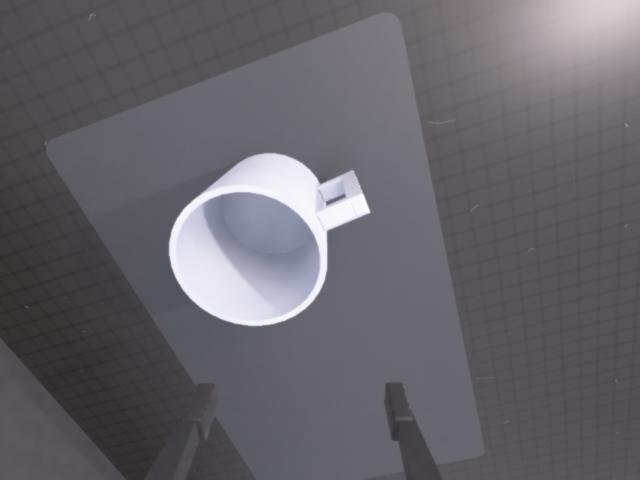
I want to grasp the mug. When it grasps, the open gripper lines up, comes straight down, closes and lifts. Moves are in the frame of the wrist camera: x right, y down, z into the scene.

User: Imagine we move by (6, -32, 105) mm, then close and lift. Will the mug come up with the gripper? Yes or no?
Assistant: No

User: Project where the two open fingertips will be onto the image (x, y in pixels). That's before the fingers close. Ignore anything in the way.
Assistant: (272, 279) and (364, 279)
